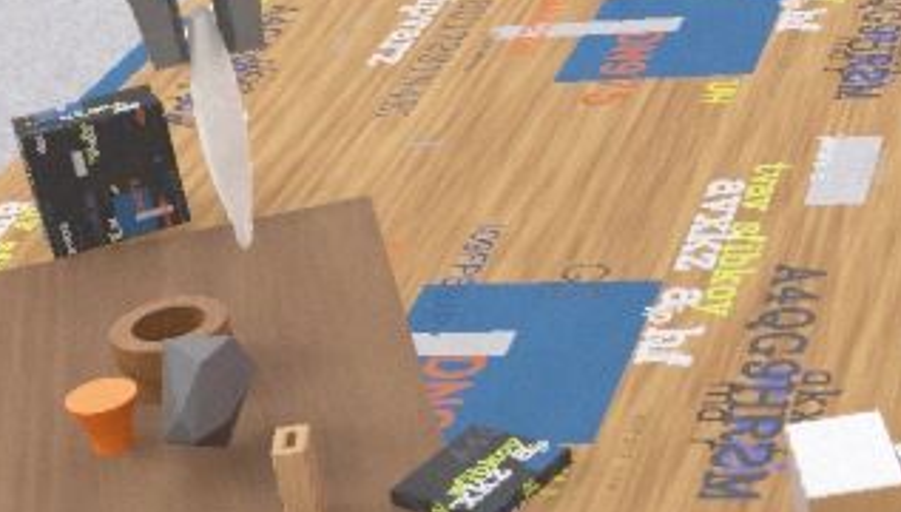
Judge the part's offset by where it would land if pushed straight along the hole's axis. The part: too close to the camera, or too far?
Too far
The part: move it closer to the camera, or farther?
Closer
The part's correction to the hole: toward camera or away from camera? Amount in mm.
Toward camera, 5.3 mm.
